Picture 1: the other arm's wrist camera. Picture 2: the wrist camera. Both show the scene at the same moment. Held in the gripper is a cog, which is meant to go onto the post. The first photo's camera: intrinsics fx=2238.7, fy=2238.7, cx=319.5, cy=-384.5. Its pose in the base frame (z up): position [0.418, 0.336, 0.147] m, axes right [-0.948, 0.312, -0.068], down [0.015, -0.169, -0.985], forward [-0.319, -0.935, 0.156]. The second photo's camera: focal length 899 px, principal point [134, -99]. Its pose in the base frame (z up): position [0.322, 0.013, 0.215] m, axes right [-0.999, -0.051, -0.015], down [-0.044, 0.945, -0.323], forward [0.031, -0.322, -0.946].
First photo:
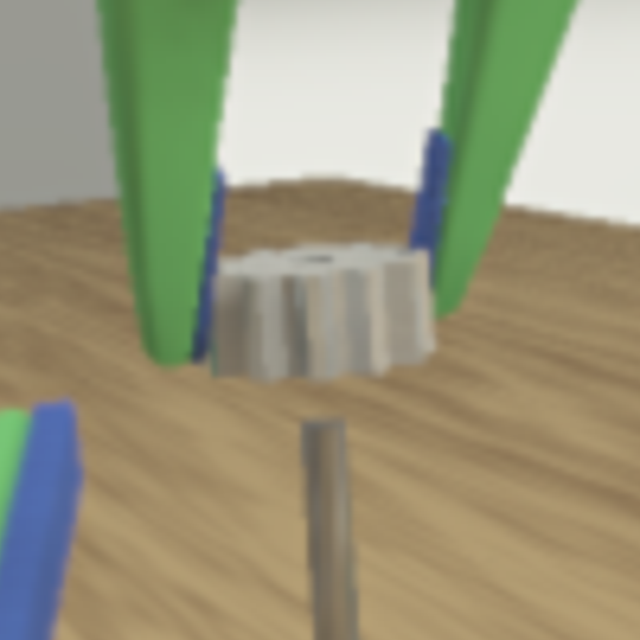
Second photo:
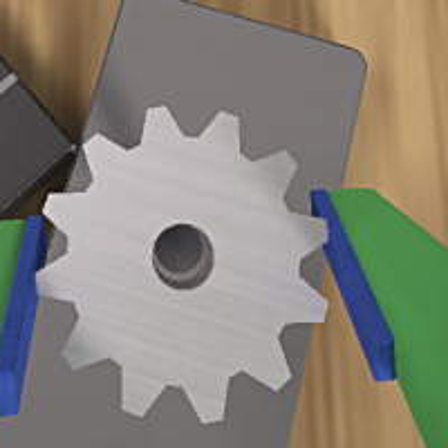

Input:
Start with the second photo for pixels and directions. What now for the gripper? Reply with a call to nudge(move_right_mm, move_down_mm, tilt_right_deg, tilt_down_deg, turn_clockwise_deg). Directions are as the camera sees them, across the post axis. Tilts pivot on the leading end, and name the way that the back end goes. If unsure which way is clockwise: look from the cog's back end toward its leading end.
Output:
nudge(0.2, -0.1, 0, 0, 0)
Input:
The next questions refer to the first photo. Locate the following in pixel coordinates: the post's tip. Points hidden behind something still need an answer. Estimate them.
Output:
[322, 422]
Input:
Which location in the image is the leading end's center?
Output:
[317, 359]
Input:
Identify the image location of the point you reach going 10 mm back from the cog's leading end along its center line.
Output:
[312, 287]
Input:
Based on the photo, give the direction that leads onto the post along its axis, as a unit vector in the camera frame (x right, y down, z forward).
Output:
[0.07, 0.99, -0.16]
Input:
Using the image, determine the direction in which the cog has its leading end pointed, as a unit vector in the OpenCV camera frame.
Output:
[0.07, 0.99, -0.15]
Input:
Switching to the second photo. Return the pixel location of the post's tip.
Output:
[178, 247]
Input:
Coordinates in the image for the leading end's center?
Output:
[179, 250]
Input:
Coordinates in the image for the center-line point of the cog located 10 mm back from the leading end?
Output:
[181, 254]
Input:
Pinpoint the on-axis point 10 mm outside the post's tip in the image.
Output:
[181, 250]
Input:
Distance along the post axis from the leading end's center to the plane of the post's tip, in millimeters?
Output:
8.8 mm
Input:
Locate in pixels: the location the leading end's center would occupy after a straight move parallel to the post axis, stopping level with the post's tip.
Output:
[177, 247]
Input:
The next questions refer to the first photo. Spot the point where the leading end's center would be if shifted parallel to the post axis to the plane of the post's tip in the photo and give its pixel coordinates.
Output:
[321, 422]
